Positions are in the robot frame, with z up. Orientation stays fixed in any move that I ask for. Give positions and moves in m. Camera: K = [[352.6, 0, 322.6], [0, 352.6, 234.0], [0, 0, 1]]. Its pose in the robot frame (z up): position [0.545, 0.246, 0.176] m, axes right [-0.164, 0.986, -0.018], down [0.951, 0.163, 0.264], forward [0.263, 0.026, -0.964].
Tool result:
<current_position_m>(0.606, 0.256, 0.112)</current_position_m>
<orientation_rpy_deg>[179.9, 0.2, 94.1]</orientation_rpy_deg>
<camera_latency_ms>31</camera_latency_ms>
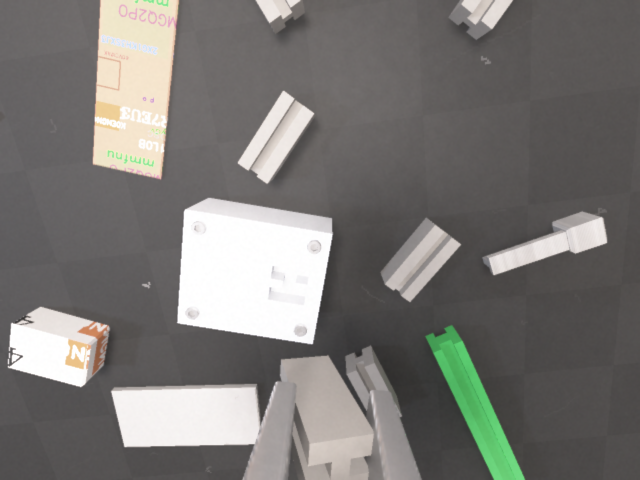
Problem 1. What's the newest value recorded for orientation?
[179.9, 0.2, 94.1]
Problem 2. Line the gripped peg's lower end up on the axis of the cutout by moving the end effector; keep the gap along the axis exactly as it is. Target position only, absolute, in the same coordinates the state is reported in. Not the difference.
(0.596, 0.246, 0.112)
